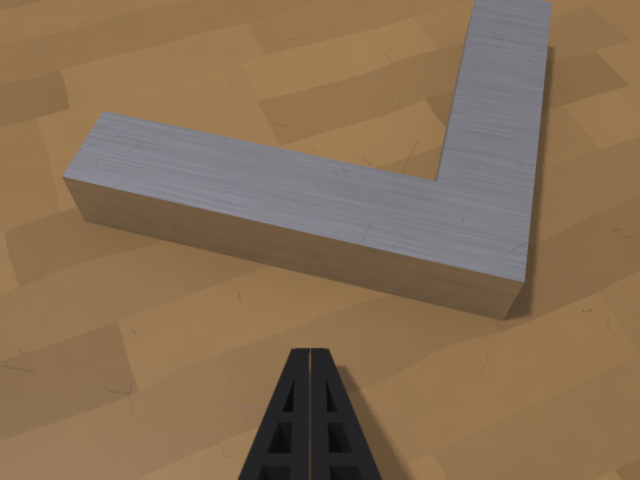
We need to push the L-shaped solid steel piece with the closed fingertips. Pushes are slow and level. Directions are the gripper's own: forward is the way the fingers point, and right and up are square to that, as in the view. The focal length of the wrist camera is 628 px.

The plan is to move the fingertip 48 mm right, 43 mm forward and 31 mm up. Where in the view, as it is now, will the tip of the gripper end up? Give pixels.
[484, 178]

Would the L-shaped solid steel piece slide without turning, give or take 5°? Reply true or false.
false

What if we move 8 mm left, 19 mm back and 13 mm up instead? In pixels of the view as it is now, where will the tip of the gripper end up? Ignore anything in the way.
[271, 351]

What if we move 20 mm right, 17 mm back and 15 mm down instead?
[402, 461]
